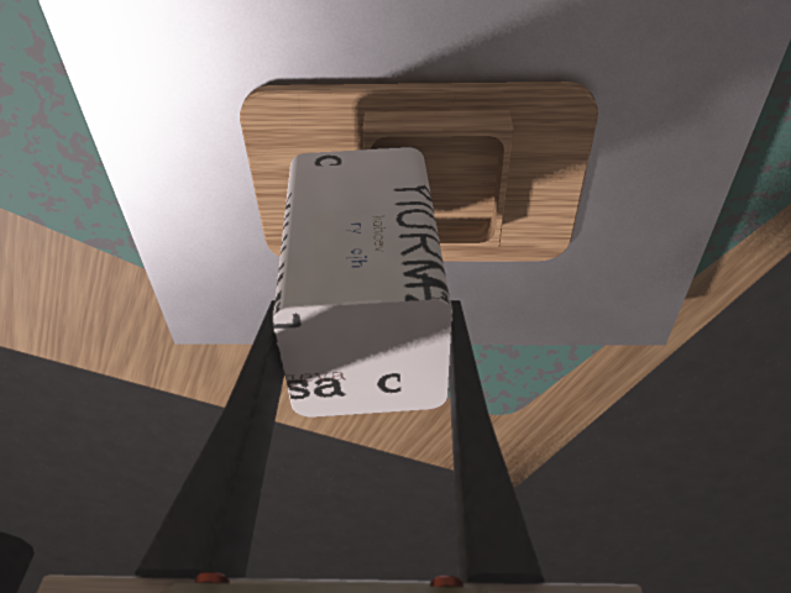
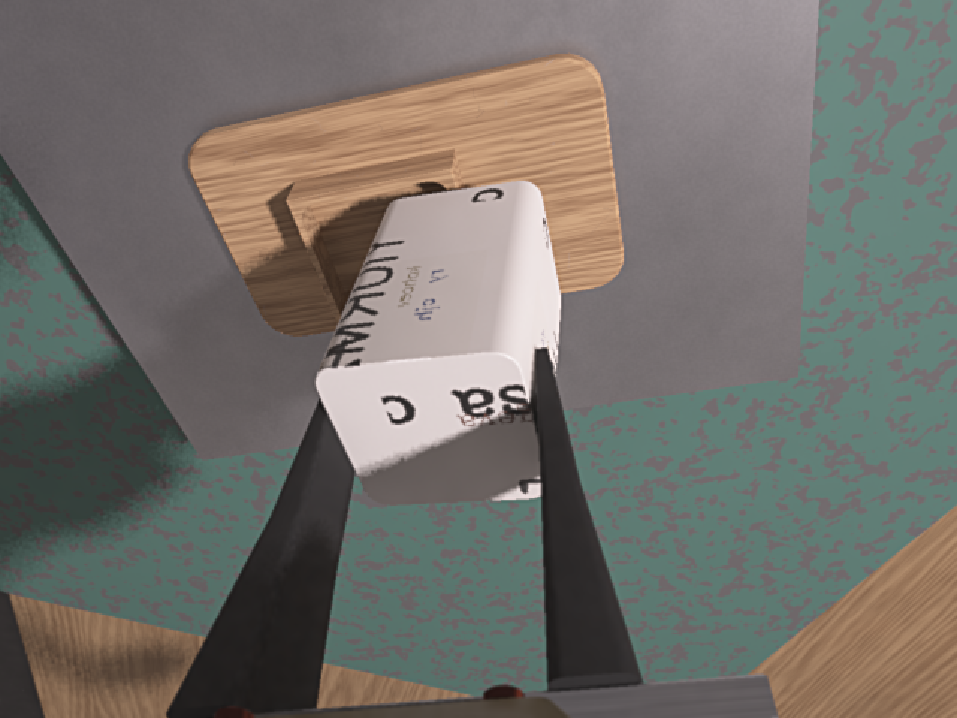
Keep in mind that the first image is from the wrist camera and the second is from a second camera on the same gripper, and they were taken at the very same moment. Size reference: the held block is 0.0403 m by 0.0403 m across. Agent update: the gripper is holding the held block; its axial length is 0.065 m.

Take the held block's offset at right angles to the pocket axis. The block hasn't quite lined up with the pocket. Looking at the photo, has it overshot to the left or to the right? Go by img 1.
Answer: It has overshot to the left.
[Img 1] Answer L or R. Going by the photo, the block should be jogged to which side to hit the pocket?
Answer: R
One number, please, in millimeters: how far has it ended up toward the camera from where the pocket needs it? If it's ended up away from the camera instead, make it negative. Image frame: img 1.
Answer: -1.1 mm
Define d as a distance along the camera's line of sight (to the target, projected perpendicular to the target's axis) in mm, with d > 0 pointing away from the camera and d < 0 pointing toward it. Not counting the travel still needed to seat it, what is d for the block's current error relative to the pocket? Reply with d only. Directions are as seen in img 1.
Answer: 1.1
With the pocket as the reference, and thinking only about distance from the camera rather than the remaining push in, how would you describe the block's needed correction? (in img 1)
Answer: Closer to the camera
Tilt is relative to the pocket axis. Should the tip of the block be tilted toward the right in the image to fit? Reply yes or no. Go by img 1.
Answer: yes
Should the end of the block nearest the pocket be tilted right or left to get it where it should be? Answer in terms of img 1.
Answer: right
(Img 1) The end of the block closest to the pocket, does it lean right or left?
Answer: It leans left.
